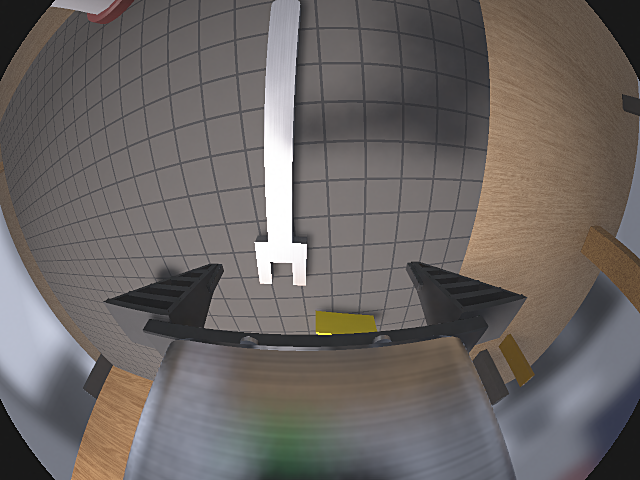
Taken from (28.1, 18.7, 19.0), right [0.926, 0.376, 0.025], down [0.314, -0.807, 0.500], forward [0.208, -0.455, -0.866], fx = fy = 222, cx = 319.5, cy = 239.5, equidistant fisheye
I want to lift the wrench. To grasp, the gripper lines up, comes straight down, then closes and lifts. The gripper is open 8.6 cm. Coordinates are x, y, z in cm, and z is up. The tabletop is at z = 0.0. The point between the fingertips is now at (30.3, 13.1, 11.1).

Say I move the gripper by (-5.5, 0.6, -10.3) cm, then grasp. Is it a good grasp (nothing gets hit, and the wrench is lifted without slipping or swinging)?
Yes
